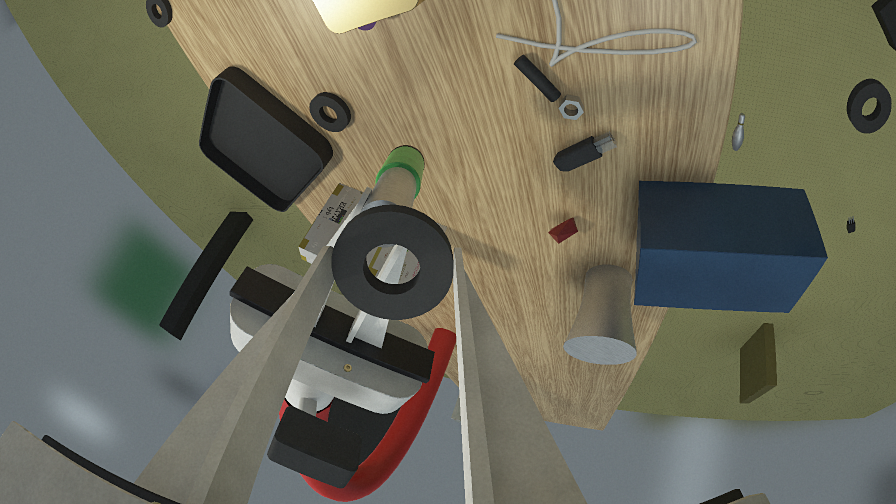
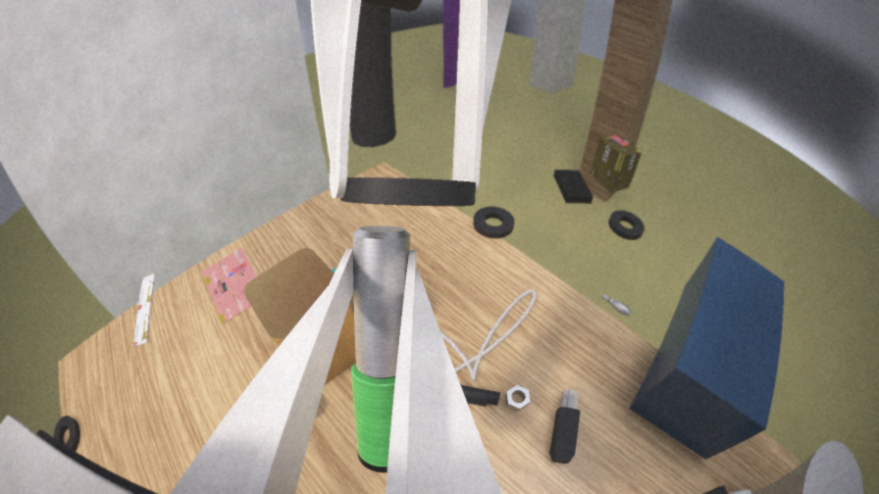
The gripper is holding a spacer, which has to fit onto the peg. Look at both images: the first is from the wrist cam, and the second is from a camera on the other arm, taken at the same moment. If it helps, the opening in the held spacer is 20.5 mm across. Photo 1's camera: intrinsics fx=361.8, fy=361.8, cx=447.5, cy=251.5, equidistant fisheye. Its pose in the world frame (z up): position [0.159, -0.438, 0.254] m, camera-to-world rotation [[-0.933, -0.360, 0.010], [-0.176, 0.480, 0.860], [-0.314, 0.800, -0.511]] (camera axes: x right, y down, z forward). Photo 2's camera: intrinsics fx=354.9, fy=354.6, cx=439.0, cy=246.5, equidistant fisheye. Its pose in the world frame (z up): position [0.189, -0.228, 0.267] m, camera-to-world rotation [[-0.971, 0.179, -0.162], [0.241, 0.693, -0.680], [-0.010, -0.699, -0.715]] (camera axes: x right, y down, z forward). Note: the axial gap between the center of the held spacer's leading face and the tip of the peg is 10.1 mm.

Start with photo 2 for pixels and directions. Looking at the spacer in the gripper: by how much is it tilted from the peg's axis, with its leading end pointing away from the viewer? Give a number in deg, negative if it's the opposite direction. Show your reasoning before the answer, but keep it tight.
If it were straight, the spacer would be seen about 86° from end-on
It's seen about 87° from end-on
Its rear end leans 87 - 86 = 1° away from the viewer, so its leading end points toward the viewer
Final answer: -1
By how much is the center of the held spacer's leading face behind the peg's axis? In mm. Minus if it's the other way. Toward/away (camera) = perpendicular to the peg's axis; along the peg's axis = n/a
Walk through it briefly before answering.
Photo 2: leading end at (407,201), peg at (382,228)
Photo 1: leading end at (393,260), peg at (382,226)
Let g be the gap along the axis, d the offset away from photo 2's camera, and s the offset to the right in photo 2
s ≈ 8.3 mm
In photo 2 it looks 9.0 mm out along the axis: 0.99 g + 0.14 d = 9.0
In photo 1 it looks 10.4 mm out along the axis: 0.42 g - 0.91 d = 10.4
Solving: g = 10.1 mm, d = -6.8 mm
Final answer: -6.8
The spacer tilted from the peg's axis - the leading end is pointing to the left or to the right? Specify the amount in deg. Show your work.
Leading end at (407,201)
10 mm back along its center line: (408,171)
If it were straight, that would be at (408,171)
The difference has a component of 0.1 px to the left
At about 3.07 px/mm, that's 0.1 / 3.07 = 0.0 mm
Its rear end leans asin(0.0 / 10) = 0° that way
Final answer: 0 deg
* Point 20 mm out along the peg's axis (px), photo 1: (373,250)
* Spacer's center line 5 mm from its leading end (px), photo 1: (392,267)
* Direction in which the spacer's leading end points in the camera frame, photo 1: [-0.02, -0.45, 0.89]
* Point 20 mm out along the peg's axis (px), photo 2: (384,171)
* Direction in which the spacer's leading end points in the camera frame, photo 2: [-0.04, 0.98, 0.17]
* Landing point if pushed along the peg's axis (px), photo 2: (406,232)
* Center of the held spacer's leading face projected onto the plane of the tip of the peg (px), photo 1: (396,248)
